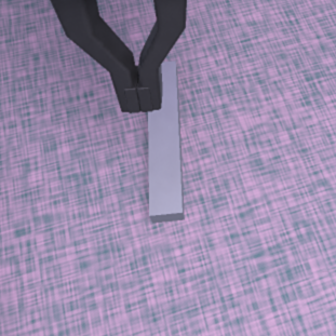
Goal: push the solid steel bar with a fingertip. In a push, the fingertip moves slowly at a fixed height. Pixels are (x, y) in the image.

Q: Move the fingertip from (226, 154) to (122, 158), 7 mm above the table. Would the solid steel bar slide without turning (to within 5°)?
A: No.

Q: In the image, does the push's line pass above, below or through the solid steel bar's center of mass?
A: Below it

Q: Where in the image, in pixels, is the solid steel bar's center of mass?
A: (164, 136)

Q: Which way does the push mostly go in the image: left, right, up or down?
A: left
